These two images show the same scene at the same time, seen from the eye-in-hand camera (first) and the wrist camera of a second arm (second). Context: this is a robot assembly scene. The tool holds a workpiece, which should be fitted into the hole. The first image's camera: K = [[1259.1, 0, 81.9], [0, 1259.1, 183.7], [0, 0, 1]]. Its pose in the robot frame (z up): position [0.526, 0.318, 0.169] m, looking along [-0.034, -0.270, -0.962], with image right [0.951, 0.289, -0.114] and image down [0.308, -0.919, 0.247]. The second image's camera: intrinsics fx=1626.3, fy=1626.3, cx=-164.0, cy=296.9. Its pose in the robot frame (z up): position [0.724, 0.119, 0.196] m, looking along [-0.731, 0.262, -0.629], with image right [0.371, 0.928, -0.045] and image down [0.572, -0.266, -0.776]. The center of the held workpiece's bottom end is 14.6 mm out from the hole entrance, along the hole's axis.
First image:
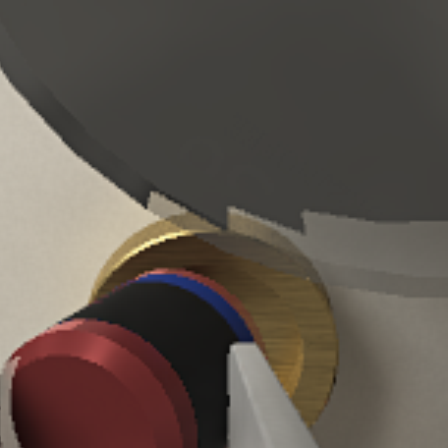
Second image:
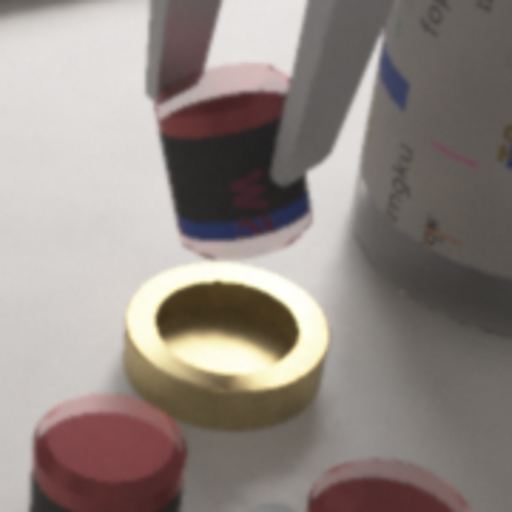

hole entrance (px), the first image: (207, 354)
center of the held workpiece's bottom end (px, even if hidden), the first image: (187, 354)
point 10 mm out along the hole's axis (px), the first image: (205, 384)
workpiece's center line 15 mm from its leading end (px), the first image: (133, 396)
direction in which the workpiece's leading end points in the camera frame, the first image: [0.48, -0.20, 0.86]
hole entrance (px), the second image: (226, 324)
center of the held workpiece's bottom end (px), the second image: (247, 238)
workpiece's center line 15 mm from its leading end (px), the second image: (232, 157)
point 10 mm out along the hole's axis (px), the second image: (232, 279)
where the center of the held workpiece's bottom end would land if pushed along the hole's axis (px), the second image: (238, 304)
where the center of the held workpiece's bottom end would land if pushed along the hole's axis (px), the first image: (191, 312)
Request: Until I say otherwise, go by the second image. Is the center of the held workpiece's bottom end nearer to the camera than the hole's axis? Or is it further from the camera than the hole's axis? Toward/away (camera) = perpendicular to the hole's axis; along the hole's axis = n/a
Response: further
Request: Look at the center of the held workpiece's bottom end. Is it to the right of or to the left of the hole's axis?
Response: right
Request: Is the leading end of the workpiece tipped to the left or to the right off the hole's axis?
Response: right
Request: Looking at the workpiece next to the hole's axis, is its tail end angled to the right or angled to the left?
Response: left
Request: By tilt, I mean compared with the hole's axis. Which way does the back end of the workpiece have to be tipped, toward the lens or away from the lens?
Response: Toward the lens
